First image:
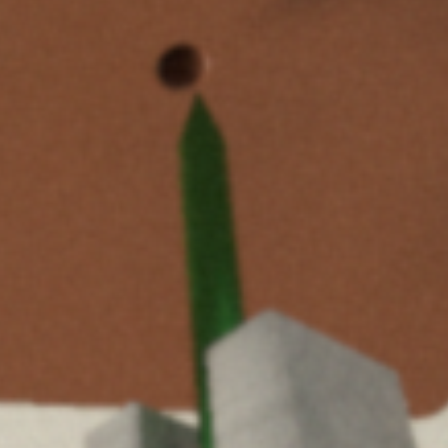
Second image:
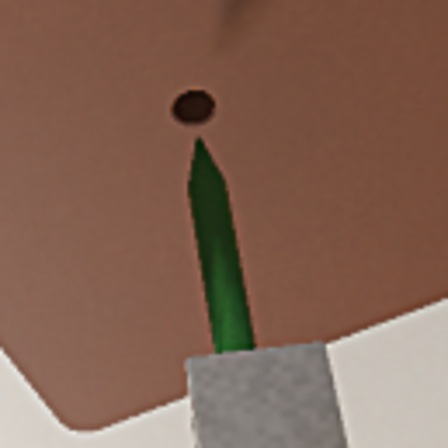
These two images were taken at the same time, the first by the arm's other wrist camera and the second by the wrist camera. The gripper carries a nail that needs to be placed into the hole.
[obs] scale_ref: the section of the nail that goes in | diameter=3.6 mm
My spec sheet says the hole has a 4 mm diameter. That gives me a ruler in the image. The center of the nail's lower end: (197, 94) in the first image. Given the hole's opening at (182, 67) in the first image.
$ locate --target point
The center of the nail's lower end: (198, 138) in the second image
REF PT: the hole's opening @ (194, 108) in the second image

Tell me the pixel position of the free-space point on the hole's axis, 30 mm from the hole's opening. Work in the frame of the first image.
(317, 281)

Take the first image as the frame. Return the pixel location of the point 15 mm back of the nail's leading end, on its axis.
(211, 247)

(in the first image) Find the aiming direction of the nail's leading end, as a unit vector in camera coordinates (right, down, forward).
[-0.09, -0.79, 0.60]

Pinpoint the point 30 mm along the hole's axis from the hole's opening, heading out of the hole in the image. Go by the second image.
(232, 310)

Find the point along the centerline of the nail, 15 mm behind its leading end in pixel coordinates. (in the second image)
(222, 274)

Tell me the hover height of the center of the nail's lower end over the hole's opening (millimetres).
5.1

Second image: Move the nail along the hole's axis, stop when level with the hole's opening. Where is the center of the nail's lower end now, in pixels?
(193, 109)

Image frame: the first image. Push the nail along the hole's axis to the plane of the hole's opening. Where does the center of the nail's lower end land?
(180, 67)

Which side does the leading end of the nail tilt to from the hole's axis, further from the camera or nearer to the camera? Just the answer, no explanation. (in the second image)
nearer

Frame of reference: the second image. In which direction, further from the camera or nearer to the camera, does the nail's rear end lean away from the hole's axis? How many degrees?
20° further

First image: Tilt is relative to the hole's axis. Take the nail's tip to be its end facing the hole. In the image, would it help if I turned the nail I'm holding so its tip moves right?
No

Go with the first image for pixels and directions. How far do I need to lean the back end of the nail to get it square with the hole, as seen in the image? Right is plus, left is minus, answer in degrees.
12°

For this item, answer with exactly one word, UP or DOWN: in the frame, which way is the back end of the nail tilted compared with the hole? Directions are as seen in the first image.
DOWN
